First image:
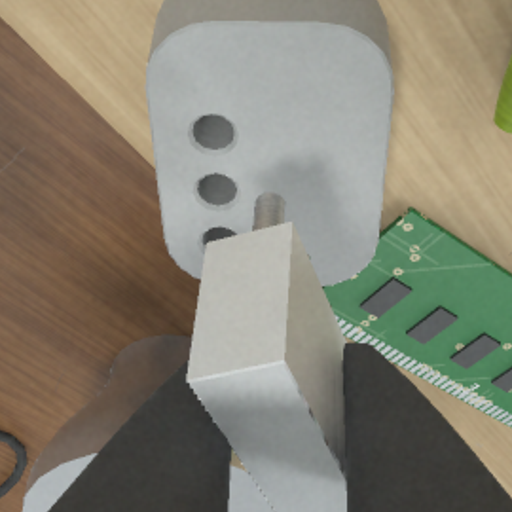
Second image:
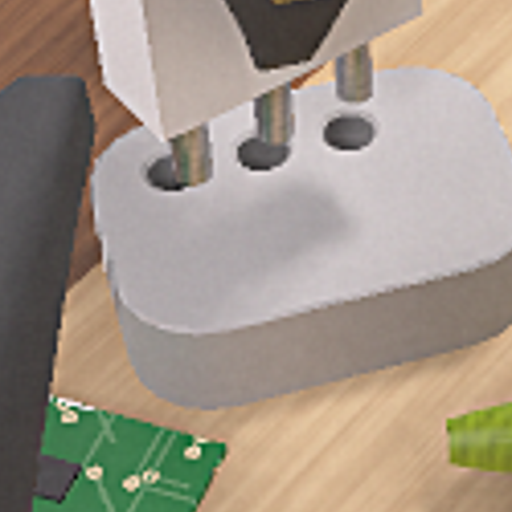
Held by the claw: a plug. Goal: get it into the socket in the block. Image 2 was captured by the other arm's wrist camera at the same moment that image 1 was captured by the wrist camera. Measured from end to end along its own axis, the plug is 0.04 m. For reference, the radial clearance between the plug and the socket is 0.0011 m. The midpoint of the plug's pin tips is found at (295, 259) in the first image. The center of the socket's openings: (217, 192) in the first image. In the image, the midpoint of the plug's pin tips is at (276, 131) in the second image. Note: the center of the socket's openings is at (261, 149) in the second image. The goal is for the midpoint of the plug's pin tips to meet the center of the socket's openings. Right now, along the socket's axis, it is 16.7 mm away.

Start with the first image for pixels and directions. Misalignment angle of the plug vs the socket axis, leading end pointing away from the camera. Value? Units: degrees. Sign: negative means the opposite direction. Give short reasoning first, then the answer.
If it were straight, the plug would be seen about 43° from end-on
It's seen about 42° from end-on
Its rear end leans 43 - 42 = 1° closer to the camera, so its leading end points farther from the camera
So: 1

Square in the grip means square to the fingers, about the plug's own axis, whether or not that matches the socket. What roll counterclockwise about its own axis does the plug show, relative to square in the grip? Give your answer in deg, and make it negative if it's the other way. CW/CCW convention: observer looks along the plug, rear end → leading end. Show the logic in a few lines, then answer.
Across its leading end, its midline runs from (283, 262) to (308, 256)
Square in the fingers, that would run from (282, 258) to (308, 259)
So it's rolled about 20° counterclockwise
So: 20

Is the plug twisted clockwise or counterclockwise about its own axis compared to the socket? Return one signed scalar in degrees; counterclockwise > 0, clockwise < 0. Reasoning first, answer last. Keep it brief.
Across its leading end, its midline runs from (283, 262) to (308, 256)
Matched to the socket, that would run from (282, 258) to (308, 259)
So it's rolled about 20° counterclockwise
So: 20

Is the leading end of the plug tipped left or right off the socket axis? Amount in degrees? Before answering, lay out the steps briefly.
Leading end at (295, 259)
30 mm back along its center line: (288, 401)
If it were straight, that would be at (295, 402)
The difference has a component of 6.7 px left
At about 6.96 px/mm, that's 6.7 / 6.96 = 1.0 mm
Its rear end leans asin(1.0 / 30) = 2° that way, so its leading end points right
So: right, 2 degrees

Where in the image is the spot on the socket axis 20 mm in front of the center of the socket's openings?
(209, 271)

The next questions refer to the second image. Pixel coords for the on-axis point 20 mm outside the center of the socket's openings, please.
(248, 40)

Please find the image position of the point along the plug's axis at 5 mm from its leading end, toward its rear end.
(272, 102)

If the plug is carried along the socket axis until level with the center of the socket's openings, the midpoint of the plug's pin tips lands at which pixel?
(286, 221)

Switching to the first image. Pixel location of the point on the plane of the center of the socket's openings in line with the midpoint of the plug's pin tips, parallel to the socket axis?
(296, 194)
